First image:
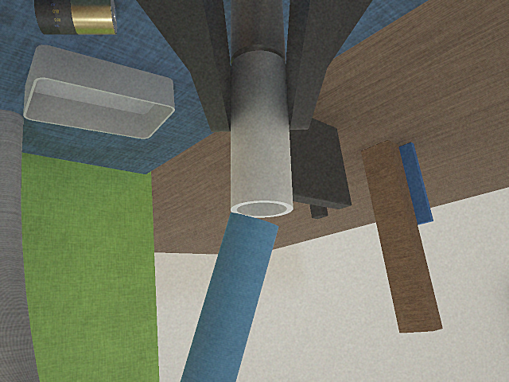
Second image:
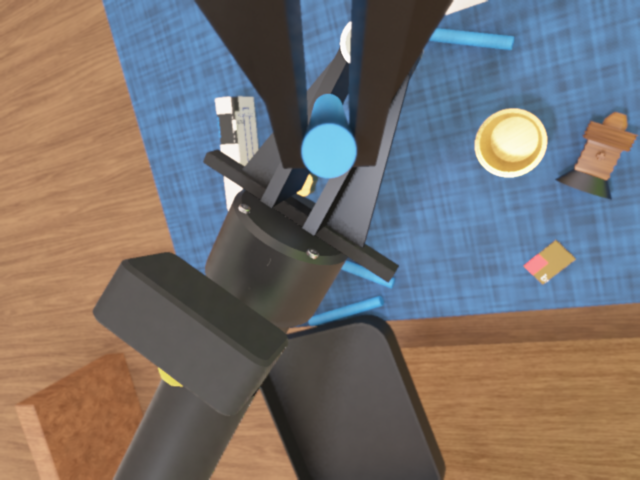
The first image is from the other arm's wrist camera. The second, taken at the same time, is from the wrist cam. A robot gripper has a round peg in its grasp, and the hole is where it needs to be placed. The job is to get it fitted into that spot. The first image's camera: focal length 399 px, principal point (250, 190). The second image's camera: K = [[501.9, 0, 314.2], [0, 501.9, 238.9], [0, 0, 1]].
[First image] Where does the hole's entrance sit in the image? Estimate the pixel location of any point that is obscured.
(261, 209)
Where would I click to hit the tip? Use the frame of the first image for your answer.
(254, 219)
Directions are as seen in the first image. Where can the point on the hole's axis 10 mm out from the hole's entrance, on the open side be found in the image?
(262, 250)
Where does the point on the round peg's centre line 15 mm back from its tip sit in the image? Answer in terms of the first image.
(231, 299)
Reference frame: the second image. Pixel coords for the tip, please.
(328, 108)
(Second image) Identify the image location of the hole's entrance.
(363, 42)
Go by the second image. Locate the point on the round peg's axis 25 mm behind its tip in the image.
(328, 117)
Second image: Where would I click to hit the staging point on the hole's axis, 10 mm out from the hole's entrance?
(354, 41)
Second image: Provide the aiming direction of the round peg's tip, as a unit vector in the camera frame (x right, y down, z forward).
[0.02, -0.34, 0.94]
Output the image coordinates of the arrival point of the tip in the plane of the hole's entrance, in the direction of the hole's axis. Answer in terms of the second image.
(335, 107)
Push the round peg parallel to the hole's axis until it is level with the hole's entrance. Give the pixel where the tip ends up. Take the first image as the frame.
(253, 179)
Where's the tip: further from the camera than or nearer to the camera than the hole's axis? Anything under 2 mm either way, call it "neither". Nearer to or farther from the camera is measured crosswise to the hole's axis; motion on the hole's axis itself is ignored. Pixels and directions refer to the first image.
Nearer
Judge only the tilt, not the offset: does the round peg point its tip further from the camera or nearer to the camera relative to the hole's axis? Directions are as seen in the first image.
Nearer
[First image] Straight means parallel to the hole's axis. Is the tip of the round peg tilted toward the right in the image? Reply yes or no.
yes
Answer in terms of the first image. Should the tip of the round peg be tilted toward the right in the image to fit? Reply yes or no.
no
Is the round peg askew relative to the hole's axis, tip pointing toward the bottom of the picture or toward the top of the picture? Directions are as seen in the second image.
Up
